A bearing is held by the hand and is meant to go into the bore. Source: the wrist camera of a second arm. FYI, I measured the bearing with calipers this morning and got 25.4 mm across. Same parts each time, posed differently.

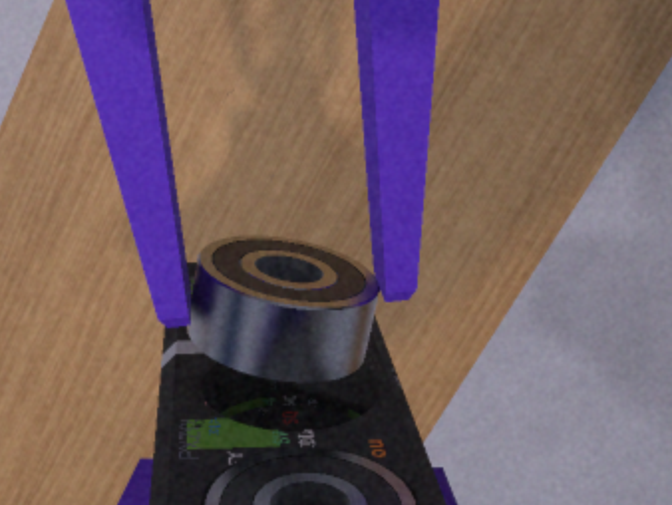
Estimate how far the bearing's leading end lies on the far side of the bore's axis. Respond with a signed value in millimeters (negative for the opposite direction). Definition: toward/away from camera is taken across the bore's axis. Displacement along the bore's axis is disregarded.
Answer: -0.8
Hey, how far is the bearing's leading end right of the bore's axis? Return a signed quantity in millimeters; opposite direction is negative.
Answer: -2.0
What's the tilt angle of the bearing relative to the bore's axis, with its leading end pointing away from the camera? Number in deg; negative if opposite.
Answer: -0.6

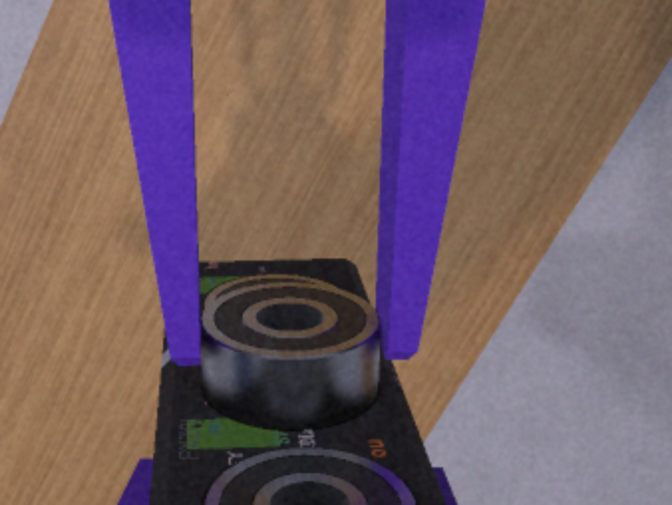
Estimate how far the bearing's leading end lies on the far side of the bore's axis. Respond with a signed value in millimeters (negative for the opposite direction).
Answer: 0.0
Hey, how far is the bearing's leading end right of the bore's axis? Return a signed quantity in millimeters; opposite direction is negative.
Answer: -0.1
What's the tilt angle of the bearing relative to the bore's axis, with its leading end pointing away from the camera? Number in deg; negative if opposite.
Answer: 0.0

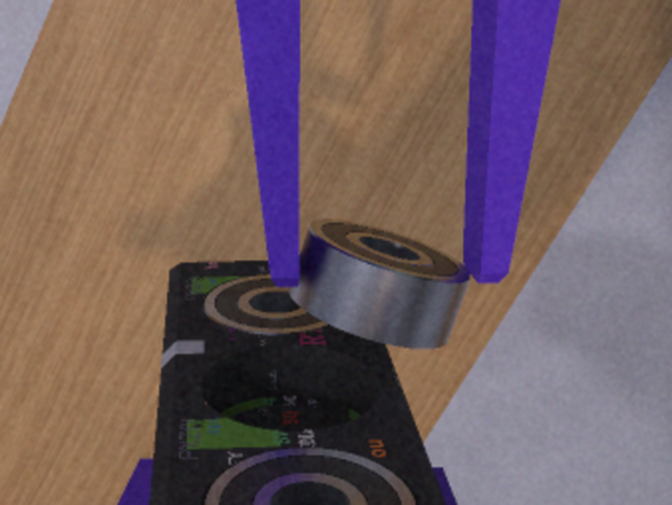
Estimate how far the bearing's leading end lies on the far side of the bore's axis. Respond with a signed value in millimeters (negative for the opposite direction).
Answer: +13.1
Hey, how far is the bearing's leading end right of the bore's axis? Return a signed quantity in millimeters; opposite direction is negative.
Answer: +11.4
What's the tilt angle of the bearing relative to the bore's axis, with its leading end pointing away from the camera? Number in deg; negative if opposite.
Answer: -6.7

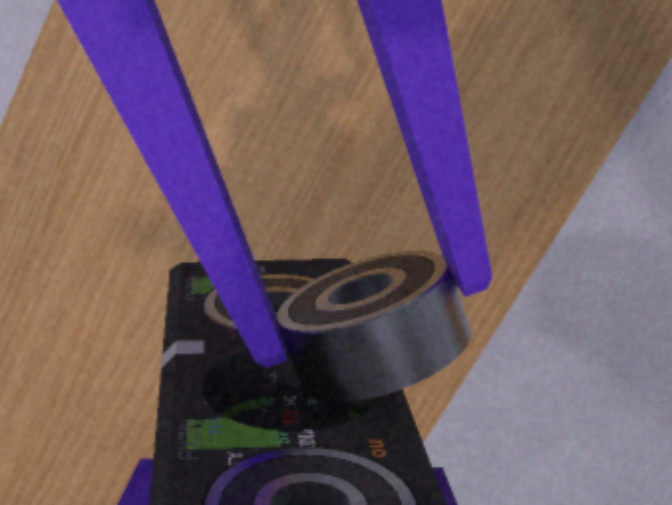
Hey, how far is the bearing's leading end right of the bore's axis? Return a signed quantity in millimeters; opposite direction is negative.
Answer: +13.3
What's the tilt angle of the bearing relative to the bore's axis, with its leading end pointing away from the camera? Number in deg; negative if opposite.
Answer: -3.2

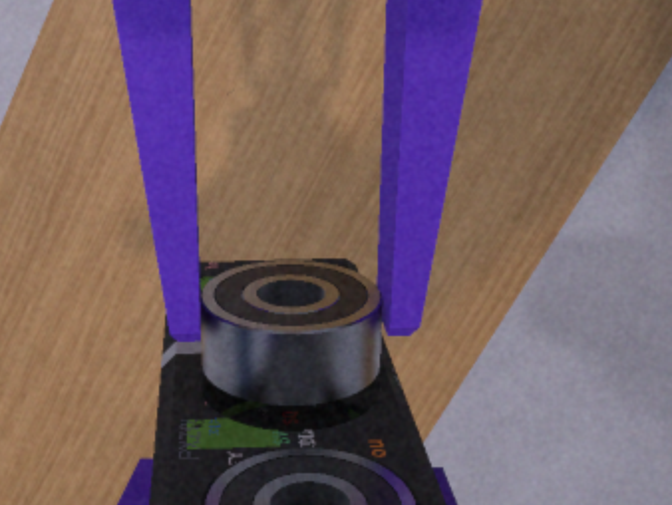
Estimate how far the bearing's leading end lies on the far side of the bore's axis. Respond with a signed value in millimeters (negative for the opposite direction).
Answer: 0.0
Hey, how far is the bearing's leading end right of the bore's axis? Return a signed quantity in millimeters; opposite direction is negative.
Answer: 0.0
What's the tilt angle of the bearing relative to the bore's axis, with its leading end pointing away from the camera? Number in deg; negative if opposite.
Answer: 0.0

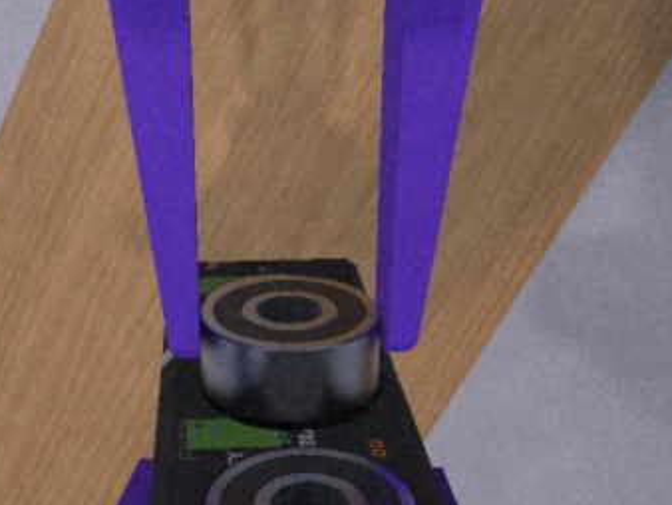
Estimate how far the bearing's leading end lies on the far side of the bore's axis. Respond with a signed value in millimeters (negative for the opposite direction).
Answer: 0.0
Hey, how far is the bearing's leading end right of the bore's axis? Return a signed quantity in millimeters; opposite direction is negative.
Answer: -0.2
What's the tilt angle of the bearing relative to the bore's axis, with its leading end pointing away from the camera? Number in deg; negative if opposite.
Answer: -0.3

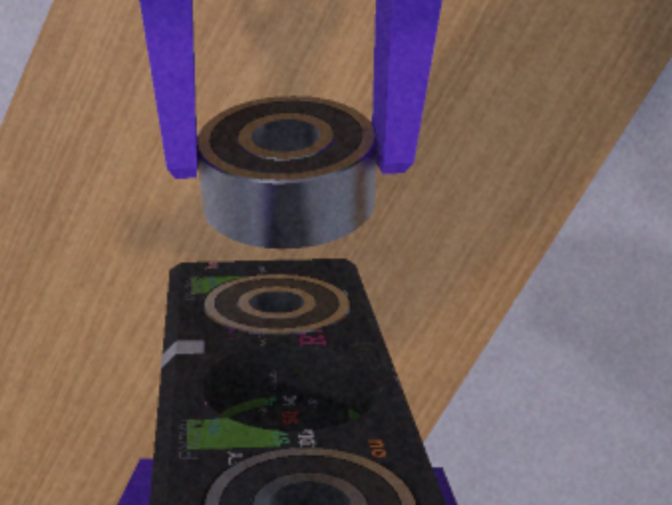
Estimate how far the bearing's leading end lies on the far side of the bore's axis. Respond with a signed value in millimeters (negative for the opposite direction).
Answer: +11.8
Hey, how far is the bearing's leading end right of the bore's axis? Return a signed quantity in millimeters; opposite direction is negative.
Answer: -0.4
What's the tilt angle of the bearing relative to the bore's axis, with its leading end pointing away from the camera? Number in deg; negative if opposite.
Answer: +13.7

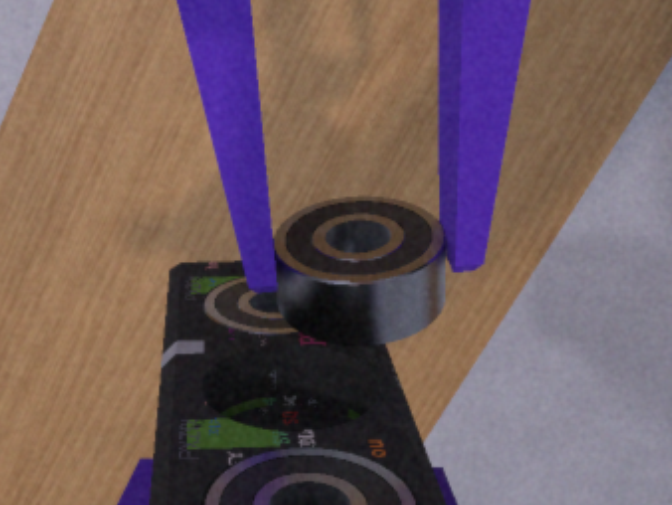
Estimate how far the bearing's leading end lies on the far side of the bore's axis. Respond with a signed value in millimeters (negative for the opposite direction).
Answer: +12.9
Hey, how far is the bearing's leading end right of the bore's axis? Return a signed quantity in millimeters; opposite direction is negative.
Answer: +10.2
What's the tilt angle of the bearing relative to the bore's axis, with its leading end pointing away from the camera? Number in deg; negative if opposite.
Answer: +10.2
